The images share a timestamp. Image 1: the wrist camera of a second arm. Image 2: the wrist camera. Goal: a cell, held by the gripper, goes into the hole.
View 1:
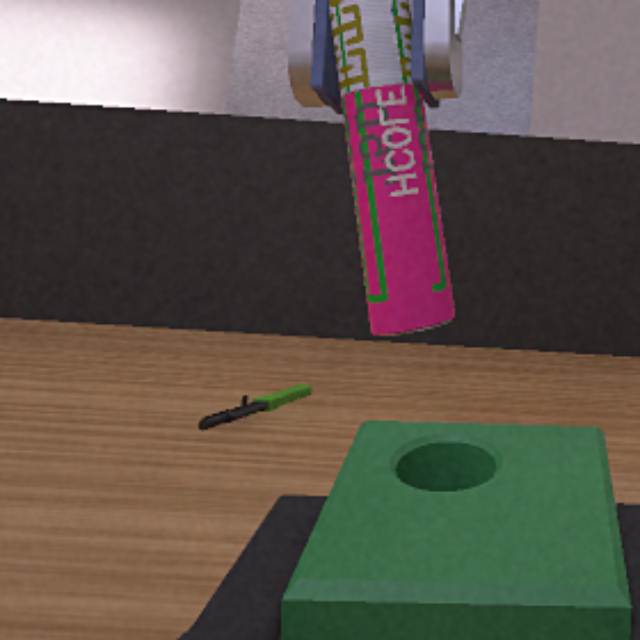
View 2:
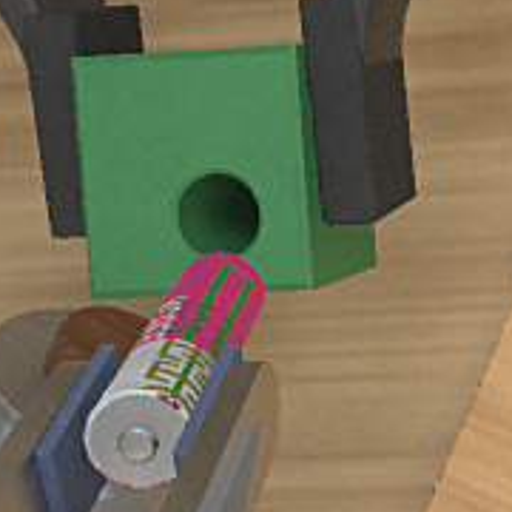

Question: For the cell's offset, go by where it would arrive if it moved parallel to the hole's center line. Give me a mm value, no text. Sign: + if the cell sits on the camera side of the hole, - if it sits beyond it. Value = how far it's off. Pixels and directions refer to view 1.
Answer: -9
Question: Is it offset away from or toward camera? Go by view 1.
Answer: Away
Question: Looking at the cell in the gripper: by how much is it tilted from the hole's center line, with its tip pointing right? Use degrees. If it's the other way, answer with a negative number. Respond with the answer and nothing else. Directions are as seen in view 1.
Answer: 10
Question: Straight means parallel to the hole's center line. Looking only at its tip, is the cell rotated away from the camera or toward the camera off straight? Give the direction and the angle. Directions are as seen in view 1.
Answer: Toward the camera, 14°
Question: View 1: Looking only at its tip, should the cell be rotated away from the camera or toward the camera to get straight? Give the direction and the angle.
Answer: Away from the camera, 14°
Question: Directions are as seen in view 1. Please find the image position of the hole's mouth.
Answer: (446, 460)
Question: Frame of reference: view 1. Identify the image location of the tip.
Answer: (414, 327)
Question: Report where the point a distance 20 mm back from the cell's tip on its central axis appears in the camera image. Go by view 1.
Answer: (392, 169)
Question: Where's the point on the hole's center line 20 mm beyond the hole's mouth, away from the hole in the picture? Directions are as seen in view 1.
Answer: (453, 289)
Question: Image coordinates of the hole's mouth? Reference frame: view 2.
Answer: (216, 217)
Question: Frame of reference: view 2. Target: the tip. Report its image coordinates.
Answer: (222, 291)
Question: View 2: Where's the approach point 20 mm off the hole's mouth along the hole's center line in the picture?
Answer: (146, 230)
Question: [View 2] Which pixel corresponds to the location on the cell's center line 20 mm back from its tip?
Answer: (189, 350)
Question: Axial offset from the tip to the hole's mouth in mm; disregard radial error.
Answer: 12 mm
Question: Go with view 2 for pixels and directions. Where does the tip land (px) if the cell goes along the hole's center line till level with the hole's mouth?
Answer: (260, 279)
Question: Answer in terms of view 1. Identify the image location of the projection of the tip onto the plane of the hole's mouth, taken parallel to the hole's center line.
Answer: (410, 424)
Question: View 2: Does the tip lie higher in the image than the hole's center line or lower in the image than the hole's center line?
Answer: lower
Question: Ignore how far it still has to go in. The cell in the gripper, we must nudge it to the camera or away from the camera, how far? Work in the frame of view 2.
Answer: Away from the camera, 4 mm.
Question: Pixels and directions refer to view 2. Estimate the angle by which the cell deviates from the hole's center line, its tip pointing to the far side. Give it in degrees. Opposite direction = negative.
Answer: 10
